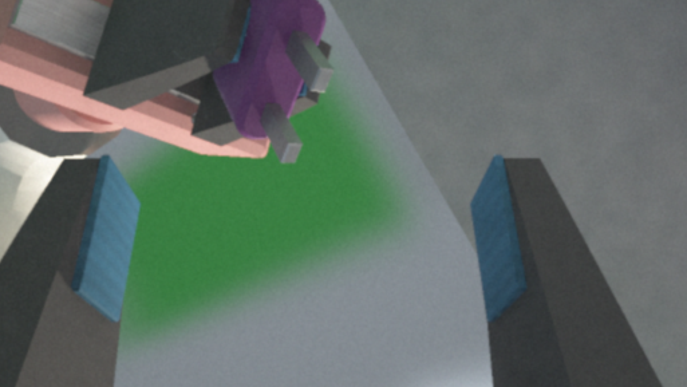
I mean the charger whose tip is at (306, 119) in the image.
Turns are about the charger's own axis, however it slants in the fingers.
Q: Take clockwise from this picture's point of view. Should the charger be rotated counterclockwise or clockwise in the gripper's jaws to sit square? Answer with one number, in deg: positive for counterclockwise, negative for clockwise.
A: -19
